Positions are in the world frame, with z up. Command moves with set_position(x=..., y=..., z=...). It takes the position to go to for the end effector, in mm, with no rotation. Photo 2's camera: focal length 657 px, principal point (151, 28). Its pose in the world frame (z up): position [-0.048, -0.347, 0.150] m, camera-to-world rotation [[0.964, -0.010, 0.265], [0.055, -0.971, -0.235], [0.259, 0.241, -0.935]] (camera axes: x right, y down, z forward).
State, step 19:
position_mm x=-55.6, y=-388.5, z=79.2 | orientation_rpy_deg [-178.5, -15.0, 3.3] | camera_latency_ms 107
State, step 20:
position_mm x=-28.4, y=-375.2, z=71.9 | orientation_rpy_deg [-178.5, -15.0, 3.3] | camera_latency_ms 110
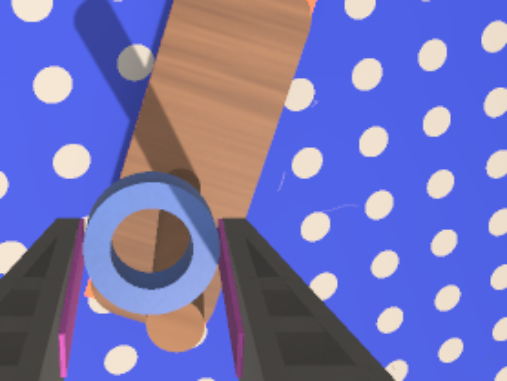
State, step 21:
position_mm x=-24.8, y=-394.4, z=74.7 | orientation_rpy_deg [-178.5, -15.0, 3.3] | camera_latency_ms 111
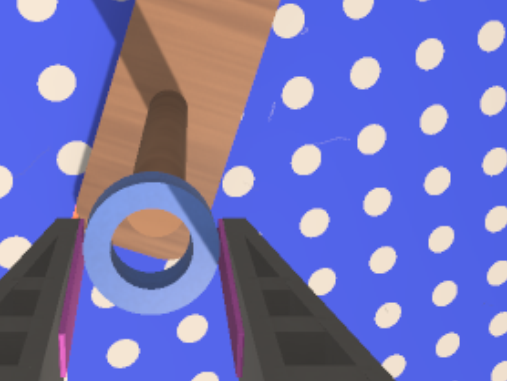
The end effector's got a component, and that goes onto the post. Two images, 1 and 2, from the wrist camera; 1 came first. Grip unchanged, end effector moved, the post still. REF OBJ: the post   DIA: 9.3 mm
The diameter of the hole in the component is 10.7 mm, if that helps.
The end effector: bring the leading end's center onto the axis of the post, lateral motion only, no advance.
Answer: set_position(x=-24.8, y=-396.3, z=74.9)
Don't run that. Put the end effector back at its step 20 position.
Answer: set_position(x=-28.4, y=-375.2, z=71.9)
